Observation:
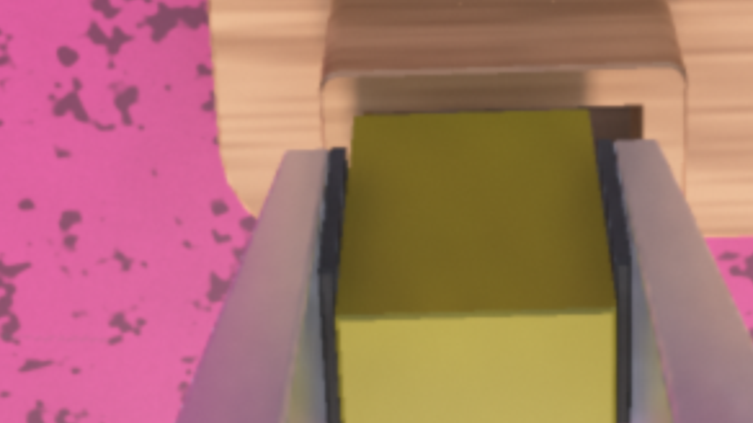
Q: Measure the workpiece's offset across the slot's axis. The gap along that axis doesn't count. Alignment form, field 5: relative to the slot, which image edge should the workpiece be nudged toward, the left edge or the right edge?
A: Right edge
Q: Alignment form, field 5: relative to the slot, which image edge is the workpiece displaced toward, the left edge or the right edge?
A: Left edge
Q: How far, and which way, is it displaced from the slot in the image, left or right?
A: 3 mm left
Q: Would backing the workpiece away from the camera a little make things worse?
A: No
